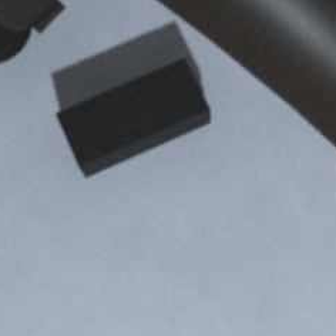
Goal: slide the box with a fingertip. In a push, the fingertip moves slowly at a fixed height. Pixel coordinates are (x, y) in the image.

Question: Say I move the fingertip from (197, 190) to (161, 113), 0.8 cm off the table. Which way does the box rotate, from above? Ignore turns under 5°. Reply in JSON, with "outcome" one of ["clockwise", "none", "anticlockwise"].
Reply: {"outcome": "anticlockwise"}
